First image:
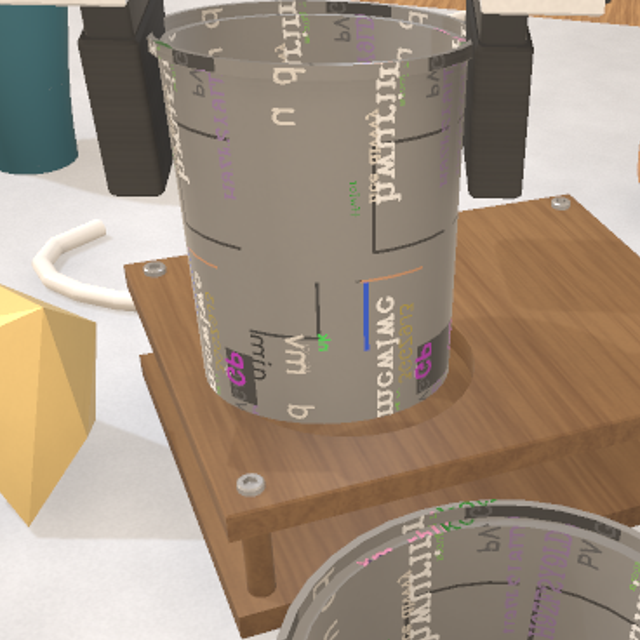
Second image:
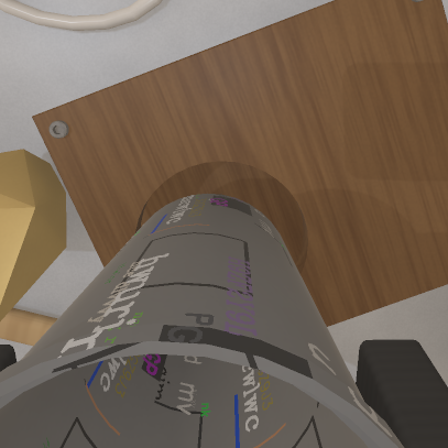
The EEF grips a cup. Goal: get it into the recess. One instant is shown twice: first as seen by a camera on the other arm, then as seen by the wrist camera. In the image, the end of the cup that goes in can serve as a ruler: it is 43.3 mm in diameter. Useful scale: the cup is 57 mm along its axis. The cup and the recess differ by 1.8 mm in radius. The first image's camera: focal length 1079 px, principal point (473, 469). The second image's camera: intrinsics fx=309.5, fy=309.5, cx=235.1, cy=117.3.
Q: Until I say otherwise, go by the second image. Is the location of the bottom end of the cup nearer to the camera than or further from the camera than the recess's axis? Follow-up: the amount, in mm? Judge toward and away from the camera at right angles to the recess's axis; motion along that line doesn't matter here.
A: further, 6.7 mm
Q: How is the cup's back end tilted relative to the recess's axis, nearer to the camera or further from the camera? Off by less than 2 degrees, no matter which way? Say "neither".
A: nearer
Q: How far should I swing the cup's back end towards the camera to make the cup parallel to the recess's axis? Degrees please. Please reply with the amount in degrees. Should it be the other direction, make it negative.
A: -7
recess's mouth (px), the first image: (349, 359)
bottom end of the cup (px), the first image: (328, 363)
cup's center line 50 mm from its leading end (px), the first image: (316, 75)
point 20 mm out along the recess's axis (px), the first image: (347, 264)
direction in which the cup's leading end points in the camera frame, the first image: [-0.03, 0.84, 0.54]
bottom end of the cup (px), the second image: (208, 275)
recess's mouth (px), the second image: (222, 245)
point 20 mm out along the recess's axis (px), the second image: (220, 298)
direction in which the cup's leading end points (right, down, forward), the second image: [-0.02, -0.01, 1.00]
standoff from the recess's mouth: 3.5 mm
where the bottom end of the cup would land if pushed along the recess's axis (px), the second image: (209, 267)
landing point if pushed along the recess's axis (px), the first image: (329, 379)
